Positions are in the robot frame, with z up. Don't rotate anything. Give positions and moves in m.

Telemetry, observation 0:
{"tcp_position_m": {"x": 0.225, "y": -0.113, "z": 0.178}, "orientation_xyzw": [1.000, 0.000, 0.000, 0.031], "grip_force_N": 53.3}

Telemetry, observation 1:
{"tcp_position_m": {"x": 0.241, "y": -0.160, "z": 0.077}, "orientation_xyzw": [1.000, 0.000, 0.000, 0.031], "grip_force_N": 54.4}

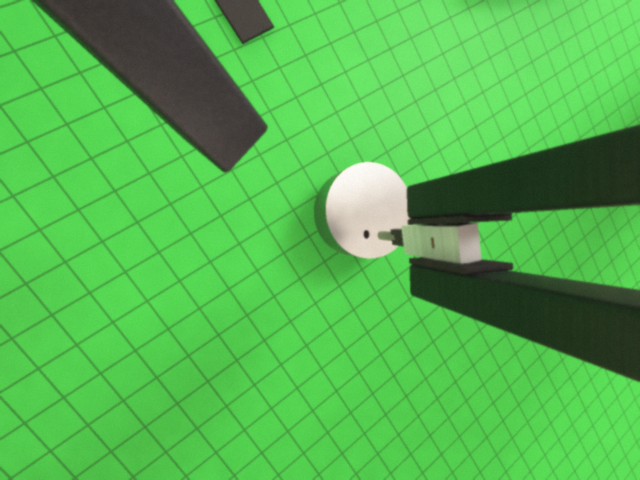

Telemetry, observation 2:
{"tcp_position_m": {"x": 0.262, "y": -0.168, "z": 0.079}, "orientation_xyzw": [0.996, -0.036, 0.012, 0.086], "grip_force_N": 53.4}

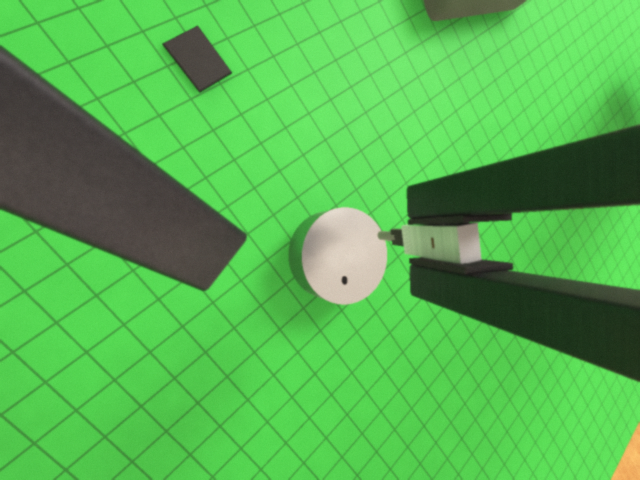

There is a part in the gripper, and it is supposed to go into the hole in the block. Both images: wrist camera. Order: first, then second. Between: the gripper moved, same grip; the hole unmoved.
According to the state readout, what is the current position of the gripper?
{"x": 0.262, "y": -0.168, "z": 0.079}
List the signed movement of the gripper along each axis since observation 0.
{"x": 0.037, "y": -0.055, "z": -0.099}
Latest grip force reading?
53.4 N
